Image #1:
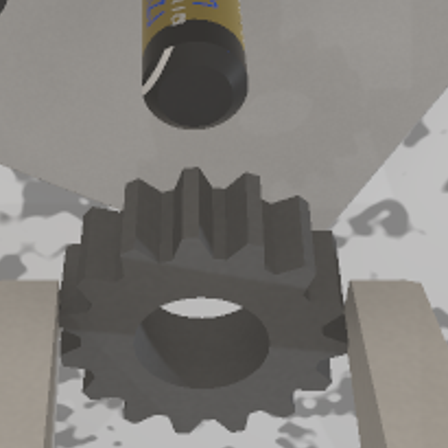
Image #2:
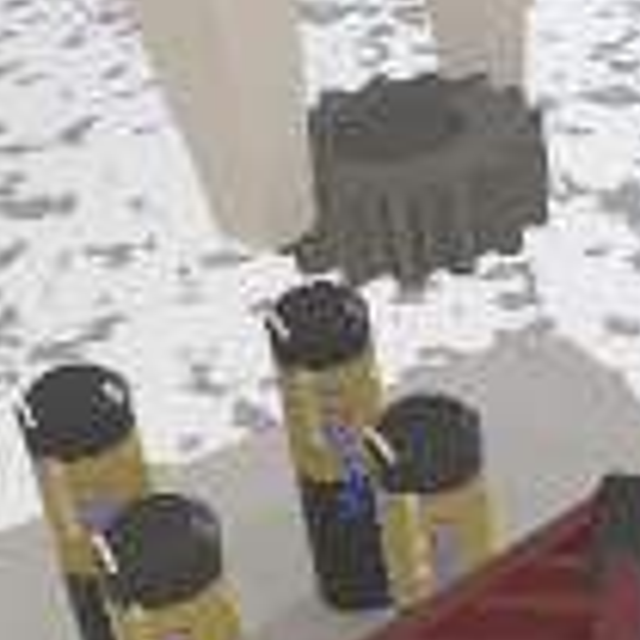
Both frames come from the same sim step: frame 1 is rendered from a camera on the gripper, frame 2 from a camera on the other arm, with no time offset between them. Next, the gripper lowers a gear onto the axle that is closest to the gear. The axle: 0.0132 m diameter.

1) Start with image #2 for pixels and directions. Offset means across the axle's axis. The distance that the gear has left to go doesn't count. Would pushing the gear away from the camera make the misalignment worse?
No
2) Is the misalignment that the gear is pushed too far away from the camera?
No
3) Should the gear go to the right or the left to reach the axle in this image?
The left
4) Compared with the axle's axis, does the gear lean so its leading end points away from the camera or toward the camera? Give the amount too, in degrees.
Away, 2°
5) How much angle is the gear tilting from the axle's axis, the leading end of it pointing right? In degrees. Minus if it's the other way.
1
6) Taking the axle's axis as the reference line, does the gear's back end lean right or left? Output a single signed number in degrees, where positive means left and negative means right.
1
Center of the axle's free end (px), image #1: (195, 96)
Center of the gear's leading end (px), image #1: (201, 274)
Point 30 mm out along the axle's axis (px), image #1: (204, 270)
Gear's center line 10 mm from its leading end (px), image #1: (201, 344)
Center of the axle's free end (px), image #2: (421, 415)
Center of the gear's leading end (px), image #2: (414, 215)
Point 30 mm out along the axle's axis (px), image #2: (387, 186)
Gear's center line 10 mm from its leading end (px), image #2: (400, 132)
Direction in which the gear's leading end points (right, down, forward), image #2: [0.07, 0.86, 0.51]
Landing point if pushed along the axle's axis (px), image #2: (443, 423)
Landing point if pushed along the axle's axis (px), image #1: (193, 118)
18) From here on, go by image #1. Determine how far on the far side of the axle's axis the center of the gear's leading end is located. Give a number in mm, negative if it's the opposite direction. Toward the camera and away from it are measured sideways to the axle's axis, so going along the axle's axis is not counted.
3
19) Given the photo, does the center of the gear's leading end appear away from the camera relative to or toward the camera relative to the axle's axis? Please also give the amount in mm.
Away, 3 mm
